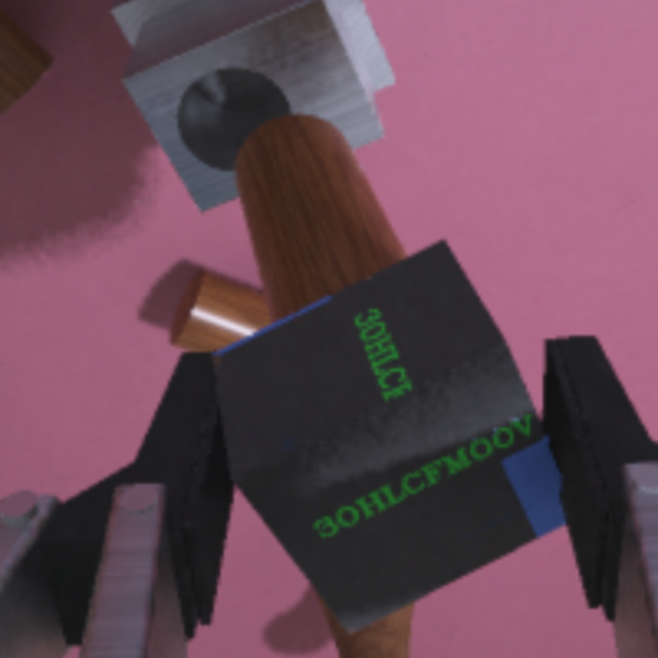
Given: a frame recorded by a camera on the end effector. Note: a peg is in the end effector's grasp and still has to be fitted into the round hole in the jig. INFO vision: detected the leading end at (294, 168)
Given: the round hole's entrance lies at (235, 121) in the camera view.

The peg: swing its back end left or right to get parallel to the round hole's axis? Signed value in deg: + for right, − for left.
-8
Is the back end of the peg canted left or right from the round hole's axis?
right
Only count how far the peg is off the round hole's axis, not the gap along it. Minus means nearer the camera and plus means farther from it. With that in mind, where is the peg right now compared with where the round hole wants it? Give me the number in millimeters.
-1.5 mm
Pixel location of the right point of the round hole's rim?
(292, 121)
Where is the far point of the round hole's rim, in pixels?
(236, 171)
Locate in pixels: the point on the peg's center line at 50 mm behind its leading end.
(338, 283)
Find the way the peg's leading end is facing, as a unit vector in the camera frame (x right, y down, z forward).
[-0.26, -0.47, 0.84]
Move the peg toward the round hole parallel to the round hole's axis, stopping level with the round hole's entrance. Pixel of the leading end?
(291, 116)
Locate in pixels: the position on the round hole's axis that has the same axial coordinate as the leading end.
(231, 174)
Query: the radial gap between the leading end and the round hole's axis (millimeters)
15.2 mm
